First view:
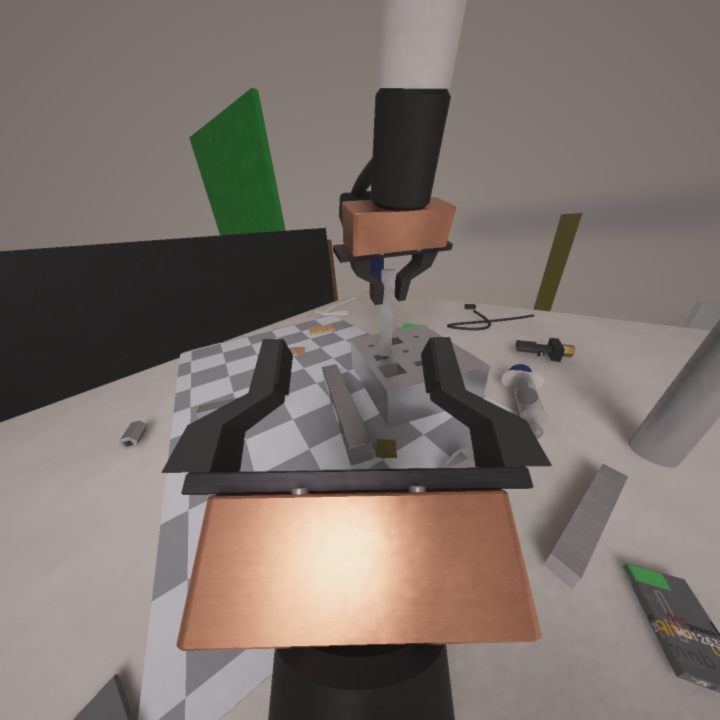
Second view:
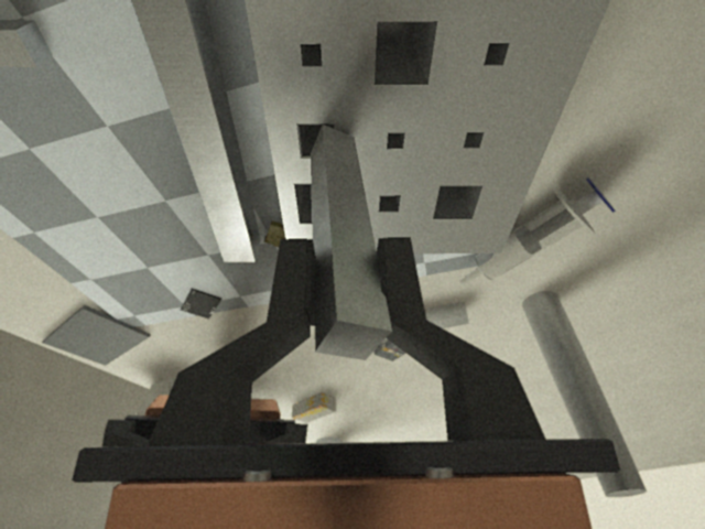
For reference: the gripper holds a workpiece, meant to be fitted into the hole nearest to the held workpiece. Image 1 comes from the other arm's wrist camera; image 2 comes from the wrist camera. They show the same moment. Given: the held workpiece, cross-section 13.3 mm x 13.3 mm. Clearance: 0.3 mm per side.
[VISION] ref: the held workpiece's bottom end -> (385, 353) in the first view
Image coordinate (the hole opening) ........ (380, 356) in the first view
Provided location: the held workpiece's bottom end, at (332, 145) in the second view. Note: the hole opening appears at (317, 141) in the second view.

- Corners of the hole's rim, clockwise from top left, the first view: (372, 355), (383, 352), (388, 358), (377, 360)
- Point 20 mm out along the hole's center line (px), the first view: (380, 340)
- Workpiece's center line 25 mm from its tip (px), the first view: (386, 332)
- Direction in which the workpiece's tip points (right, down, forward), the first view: [0.01, 0.89, 0.45]
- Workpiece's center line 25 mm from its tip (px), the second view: (335, 181)
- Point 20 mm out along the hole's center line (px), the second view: (315, 169)
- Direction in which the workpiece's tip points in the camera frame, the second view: [-0.09, -0.73, 0.68]
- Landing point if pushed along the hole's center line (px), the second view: (332, 142)
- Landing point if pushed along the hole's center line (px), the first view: (385, 355)
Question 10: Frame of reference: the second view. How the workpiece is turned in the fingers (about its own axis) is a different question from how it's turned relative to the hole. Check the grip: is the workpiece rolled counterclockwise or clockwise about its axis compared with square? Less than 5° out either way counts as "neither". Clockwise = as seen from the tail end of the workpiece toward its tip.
Clockwise
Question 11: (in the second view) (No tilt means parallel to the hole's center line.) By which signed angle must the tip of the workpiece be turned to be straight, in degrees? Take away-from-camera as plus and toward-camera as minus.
-2°
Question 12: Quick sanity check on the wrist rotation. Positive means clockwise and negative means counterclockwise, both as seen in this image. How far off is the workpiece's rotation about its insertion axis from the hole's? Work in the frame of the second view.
25°
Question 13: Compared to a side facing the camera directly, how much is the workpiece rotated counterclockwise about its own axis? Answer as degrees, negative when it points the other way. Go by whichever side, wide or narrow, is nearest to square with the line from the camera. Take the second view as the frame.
-28
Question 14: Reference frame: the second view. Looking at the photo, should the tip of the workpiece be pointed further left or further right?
It should be pointed further right.
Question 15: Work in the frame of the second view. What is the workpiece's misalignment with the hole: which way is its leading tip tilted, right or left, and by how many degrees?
Left, 4 degrees
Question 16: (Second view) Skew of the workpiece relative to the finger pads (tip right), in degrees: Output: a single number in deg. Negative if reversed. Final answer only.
-4
